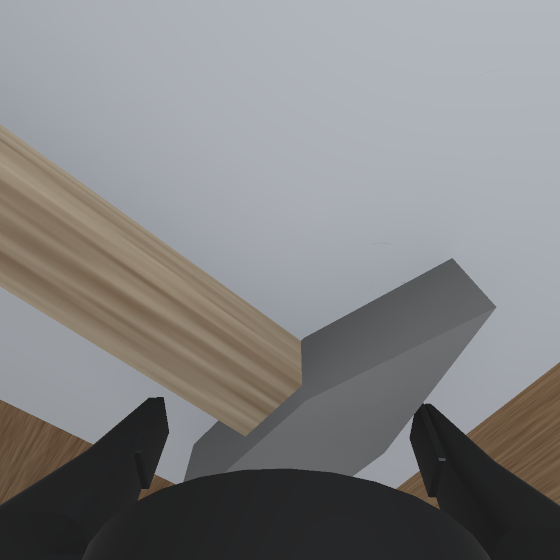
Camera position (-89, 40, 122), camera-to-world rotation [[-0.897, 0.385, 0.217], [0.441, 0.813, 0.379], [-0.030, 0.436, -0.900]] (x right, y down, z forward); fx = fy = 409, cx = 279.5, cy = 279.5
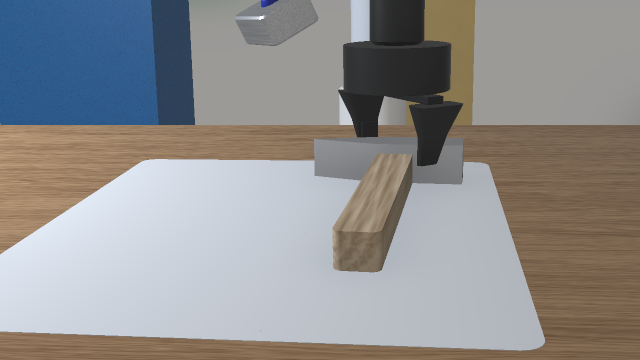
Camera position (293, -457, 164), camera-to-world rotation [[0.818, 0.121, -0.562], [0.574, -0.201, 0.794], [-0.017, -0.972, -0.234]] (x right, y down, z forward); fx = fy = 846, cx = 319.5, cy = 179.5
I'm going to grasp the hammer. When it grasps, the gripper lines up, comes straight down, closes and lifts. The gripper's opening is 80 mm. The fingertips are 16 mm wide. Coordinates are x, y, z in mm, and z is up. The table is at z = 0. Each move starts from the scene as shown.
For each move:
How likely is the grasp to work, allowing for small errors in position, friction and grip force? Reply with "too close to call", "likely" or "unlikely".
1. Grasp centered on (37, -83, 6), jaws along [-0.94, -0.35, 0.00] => unlikely
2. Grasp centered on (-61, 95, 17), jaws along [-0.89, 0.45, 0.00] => unlikely
